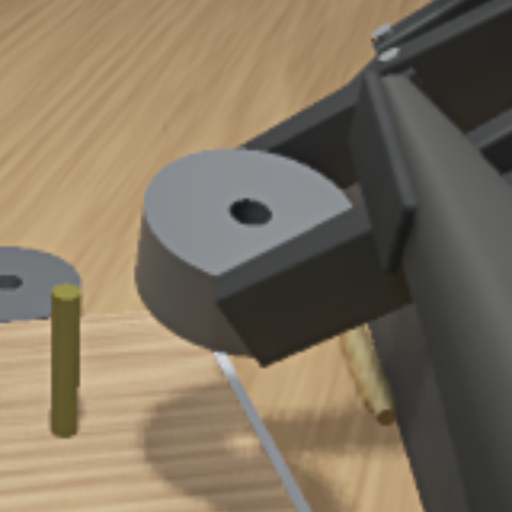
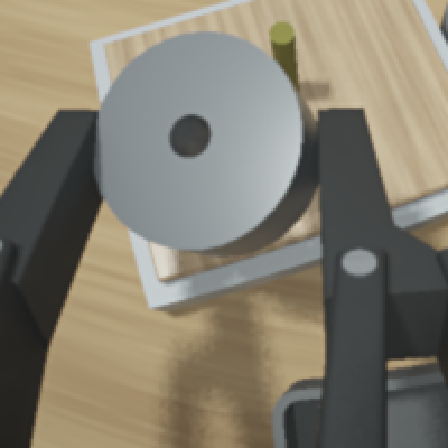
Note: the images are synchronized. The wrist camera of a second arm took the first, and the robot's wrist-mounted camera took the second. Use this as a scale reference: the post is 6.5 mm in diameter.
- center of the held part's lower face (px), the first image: (236, 284)
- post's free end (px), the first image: (66, 291)
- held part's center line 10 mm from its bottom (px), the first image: (243, 247)
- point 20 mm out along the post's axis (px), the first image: (68, 211)
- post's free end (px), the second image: (281, 32)
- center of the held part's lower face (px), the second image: (225, 158)
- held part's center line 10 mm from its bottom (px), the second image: (208, 147)
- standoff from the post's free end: 11.6 mm
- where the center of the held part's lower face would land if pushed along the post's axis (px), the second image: (232, 173)
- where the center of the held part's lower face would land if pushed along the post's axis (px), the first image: (232, 332)
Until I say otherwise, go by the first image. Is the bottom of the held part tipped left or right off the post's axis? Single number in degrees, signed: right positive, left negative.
-4
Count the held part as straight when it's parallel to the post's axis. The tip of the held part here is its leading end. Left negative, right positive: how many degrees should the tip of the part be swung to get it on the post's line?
4°
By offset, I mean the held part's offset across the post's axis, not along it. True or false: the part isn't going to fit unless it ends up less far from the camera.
False
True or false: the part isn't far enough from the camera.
True
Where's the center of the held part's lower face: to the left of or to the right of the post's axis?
right
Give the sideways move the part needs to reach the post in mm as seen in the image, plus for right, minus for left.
-35.9 mm
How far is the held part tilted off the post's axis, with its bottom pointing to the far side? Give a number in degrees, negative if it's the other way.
12
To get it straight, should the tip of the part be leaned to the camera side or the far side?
Lean it 12° to the camera side.
